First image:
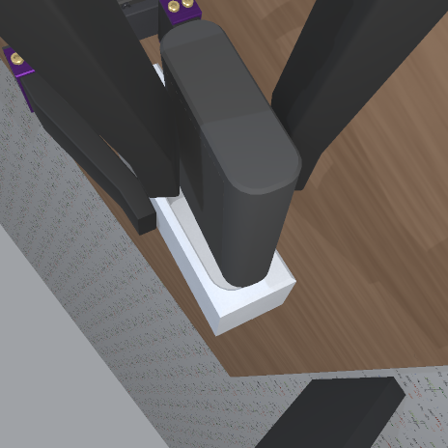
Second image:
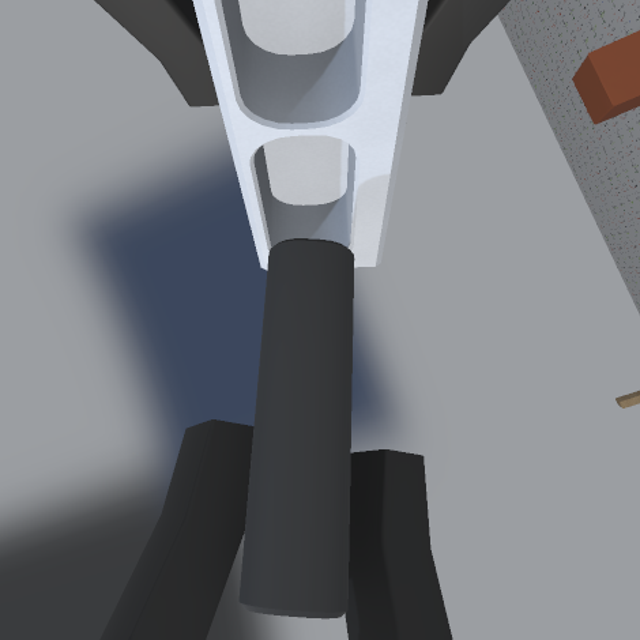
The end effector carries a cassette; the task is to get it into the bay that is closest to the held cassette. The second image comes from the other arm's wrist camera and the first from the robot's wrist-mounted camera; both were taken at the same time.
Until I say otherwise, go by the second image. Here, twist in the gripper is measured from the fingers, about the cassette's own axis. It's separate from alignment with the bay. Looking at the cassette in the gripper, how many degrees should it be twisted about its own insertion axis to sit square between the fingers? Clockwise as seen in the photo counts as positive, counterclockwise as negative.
22.8°
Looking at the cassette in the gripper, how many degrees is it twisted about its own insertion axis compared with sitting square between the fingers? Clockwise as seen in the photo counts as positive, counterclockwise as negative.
-22.8°
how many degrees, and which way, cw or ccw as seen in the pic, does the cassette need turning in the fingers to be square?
22.8° cw
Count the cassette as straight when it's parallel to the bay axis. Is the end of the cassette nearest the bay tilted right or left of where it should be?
right
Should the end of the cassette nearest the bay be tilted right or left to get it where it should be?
left
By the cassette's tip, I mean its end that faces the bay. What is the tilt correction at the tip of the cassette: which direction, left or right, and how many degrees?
Left, 4.3°
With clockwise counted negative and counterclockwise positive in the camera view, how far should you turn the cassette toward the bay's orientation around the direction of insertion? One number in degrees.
+3.7°
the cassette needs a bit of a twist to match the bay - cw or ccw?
ccw
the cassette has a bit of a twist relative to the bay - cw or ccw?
cw
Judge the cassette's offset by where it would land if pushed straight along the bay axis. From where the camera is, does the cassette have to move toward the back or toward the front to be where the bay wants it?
front
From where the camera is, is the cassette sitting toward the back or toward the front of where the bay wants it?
back
